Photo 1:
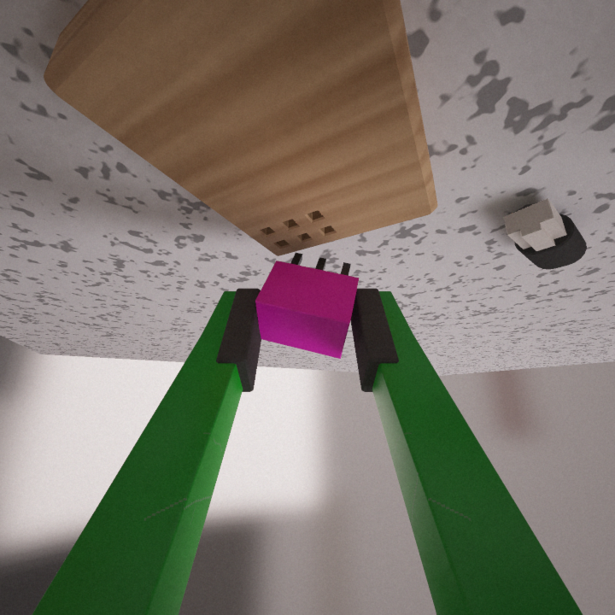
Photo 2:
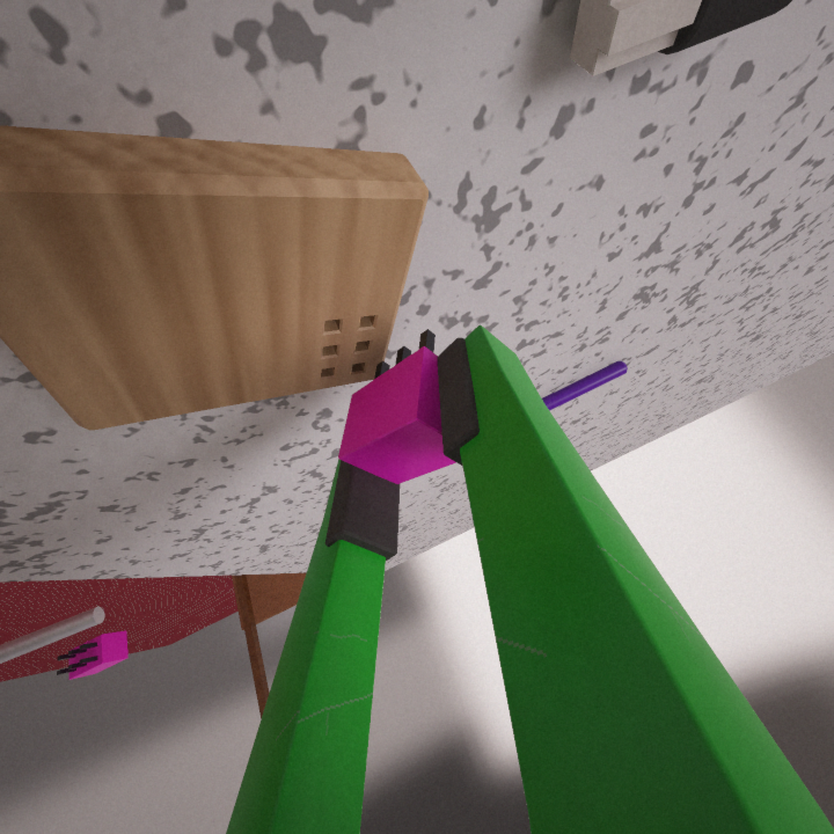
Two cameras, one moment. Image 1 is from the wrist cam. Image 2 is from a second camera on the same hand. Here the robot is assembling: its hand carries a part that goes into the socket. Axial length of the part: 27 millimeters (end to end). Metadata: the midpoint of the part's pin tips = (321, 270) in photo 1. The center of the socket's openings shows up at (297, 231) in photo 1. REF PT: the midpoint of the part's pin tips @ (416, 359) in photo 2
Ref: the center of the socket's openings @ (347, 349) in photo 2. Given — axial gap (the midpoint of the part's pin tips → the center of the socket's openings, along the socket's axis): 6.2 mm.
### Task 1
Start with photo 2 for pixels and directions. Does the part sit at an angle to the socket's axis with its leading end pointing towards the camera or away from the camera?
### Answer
away
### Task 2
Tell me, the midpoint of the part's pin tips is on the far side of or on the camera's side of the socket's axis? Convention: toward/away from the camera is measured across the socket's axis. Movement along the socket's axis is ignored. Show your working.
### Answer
Photo 2: leading end at (416, 359), socket at (347, 349)
Photo 1: leading end at (321, 270), socket at (297, 231)
Let g be the gap along the axis, d the offset away from photo 2's camera, and s the offset to the right in photo 2
s ≈ 14.2 mm
In photo 2 it looks 8.1 mm out along the axis: 0.79 g + 0.61 d - 0.06 s = 8.1
In photo 1 it looks 8.3 mm across the axis (right is positive): -0.55 d + 0.84 s = 8.3
Solving: g = 6.2 mm, d = 6.6 mm
Final answer: far side
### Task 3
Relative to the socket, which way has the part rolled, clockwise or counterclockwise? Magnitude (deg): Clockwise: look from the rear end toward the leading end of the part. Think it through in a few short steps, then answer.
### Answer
Across its leading end, its midline runs from (400, 348) to (431, 369)
Matched to the socket, that would run from (395, 354) to (437, 363)
So it's rolled about 29° clockwise
Final answer: clockwise, 29 deg
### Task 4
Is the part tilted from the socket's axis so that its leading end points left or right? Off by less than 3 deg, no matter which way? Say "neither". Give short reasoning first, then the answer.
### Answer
Leading end at (416, 359)
20 mm back along its center line: (408, 428)
If it were straight, that would be at (451, 427)
The difference has a component of 39.6 px left
At about 4.55 px/mm, that's 39.6 / 4.55 = 8.7 mm
Its rear end leans asin(8.7 / 20) = 26° that way, so its leading end points right
Final answer: right
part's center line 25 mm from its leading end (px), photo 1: (302, 326)
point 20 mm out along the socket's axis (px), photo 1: (296, 294)
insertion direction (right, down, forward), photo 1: [0.00, -0.95, 0.31]
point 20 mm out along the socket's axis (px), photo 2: (375, 419)
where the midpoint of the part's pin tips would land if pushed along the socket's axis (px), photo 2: (407, 340)
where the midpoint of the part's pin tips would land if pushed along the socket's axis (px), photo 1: (321, 253)
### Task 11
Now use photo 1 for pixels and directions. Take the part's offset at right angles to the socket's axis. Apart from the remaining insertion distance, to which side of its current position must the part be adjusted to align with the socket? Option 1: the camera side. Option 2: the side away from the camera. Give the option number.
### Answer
1
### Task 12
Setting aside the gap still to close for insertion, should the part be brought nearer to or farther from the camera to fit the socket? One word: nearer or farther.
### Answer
nearer
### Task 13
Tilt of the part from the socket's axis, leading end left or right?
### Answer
right
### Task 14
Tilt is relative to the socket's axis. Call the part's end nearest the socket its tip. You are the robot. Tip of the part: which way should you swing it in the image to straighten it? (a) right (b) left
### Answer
b
